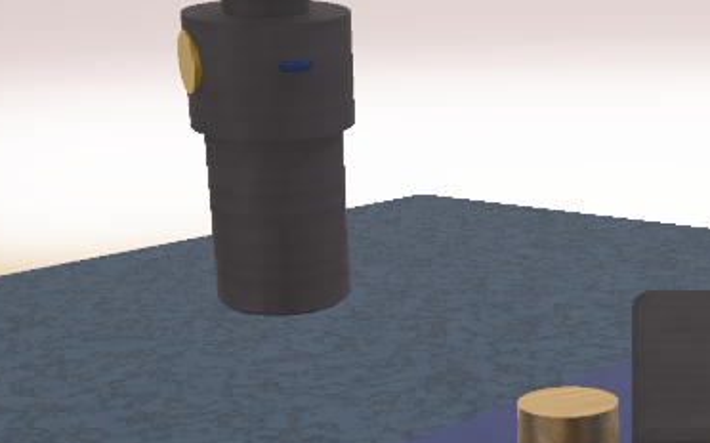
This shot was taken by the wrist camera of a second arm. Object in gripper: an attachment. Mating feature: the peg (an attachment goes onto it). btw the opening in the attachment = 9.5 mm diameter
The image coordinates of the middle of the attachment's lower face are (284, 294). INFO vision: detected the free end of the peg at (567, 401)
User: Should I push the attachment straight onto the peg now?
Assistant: Not yet. Tilt the attachment's rear end 6° away from the viewer, pivoting on its leading end. Move the attachment 25.6 mm to the right and 22.7 mm toward the viewer. Then slide it straight on.
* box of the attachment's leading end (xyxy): [218, 273, 350, 317]
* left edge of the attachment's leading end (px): (218, 295)
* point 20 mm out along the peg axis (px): (562, 173)
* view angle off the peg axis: 73°
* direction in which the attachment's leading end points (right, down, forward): [-0.02, 0.91, 0.40]
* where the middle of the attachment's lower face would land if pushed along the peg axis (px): (289, 348)
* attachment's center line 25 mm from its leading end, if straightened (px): (263, 35)
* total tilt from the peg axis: 7°
